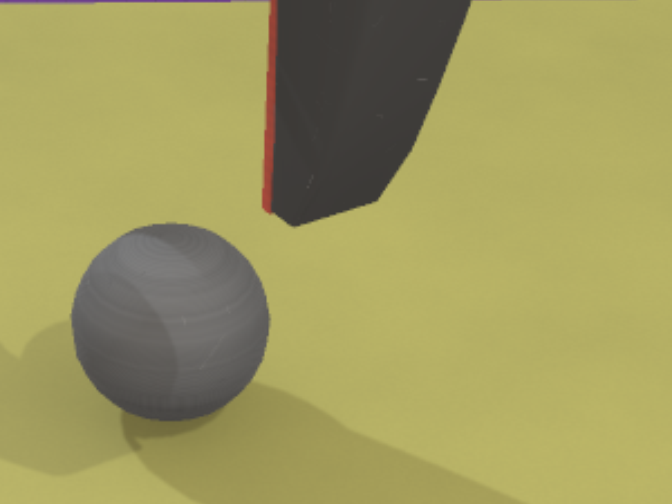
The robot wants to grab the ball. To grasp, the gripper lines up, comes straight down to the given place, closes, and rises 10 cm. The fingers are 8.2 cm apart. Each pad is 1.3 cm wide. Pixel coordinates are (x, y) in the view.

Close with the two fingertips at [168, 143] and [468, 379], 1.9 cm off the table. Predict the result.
The fingers miss it, and close on air.
